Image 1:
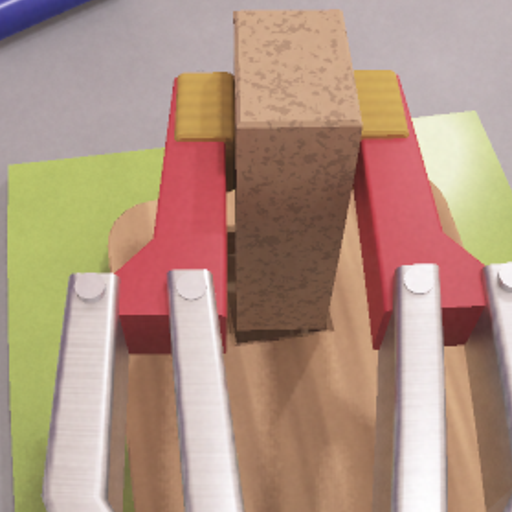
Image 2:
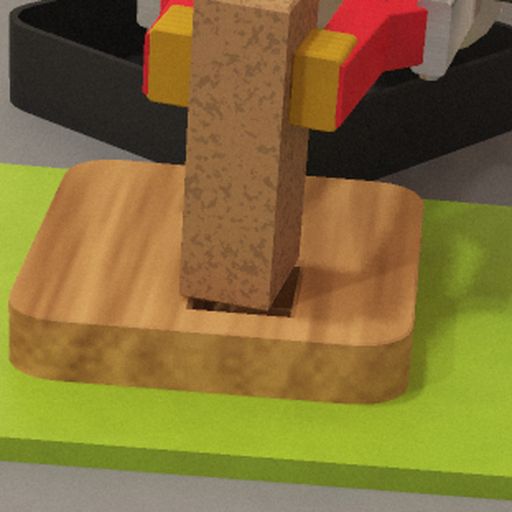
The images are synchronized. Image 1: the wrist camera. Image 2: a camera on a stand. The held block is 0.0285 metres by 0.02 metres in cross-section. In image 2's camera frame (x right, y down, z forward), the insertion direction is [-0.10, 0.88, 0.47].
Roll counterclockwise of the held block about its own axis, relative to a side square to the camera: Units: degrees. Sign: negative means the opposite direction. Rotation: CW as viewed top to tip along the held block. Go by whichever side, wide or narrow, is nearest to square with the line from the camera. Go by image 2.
-13.1

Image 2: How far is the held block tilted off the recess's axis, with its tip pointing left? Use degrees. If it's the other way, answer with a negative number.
1.3

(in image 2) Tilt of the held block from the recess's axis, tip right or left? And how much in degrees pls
1.3° left

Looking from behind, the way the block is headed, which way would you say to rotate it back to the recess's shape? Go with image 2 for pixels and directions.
Counterclockwise.

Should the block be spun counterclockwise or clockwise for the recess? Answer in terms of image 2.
Counterclockwise

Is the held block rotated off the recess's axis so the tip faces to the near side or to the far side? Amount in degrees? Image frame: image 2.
2.5° to the far side

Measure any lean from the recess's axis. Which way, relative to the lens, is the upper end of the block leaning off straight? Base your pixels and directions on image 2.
Toward the lens

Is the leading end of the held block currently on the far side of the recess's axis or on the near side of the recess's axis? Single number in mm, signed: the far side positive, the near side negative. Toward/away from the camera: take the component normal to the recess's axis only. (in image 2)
0.7

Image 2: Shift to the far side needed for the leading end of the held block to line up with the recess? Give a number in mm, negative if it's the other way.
-0.7

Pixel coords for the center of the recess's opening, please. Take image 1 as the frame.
(270, 278)

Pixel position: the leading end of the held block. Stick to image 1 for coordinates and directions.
(278, 277)

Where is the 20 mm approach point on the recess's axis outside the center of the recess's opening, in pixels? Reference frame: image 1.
(277, 233)

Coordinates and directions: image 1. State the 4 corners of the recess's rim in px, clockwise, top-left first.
(216, 231), (301, 220), (328, 327), (236, 341)

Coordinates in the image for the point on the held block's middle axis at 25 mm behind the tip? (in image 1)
(283, 215)

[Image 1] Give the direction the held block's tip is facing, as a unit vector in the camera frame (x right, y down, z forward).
[0.04, 0.68, 0.73]

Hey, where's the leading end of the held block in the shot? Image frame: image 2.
(240, 278)

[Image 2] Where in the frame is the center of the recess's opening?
(247, 284)

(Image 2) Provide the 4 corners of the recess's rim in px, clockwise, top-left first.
(206, 254), (300, 262), (289, 315), (191, 307)

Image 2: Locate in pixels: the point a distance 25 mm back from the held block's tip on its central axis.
(246, 175)

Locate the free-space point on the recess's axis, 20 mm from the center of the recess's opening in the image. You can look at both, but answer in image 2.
(250, 200)

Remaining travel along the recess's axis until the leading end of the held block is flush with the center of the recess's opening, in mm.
0.9 mm

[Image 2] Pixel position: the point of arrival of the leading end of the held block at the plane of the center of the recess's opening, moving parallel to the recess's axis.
(240, 282)

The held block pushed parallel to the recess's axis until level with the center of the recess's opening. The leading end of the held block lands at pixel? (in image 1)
(278, 279)
